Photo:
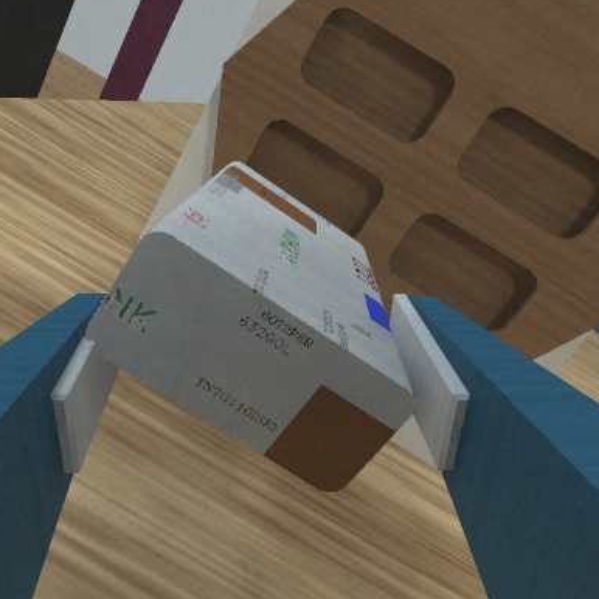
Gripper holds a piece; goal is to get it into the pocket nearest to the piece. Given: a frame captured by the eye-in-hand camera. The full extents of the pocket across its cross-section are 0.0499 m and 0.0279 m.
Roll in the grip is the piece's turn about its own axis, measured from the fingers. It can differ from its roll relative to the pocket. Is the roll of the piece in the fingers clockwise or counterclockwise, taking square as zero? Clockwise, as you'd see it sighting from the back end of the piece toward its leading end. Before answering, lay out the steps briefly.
Across its leading end, its midline runs from [211, 189] to [346, 280]
Square in the fingers, that would run from [199, 231] to [362, 239]
So it's rolled about 32° clockwise
Final answer: Clockwise
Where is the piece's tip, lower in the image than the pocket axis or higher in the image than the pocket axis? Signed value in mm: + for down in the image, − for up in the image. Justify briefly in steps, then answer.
Leading end at [280, 235], pocket at [312, 181]
Gap along the axis ≈ 62.7 mm
Pushed straight in, it lands at [311, 202]
Its miss has a component of 20.6 px down in the image
Scale that way ≈ 2.7 px/mm
Offset = 20.6 / 2.7 = 7.6 mm
Final answer: +7.6
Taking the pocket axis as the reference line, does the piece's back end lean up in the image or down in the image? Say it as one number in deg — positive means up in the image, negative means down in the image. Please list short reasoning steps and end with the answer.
Leading end at [280, 235]
50 mm back along its center line: [263, 311]
If it were straight, that would be at [226, 294]
The difference has a component of 15.2 px down in the image
At about 5.58 px/mm, that's 15.2 / 5.58 = 2.7 mm
Its back end leans asin(2.7 / 50) = 3° that way, so its leading end points up in the image
Final answer: -3
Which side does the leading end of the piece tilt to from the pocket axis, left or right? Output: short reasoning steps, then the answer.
Leading end at [280, 235]
50 mm back along its center line: [263, 311]
If it were straight, that would be at [226, 294]
The difference has a component of 36.3 px right
At about 5.72 px/mm, that's 36.3 / 5.72 = 6.3 mm
Its back end leans asin(6.3 / 50) = 7° that way, so its leading end points left
Final answer: Left
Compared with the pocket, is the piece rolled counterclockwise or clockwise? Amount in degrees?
Clockwise, 4°
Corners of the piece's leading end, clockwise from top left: [233, 156], [369, 250], [324, 308], [191, 221]
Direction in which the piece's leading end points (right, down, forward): [0.08, -0.31, 0.95]
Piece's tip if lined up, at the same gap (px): [281, 206]
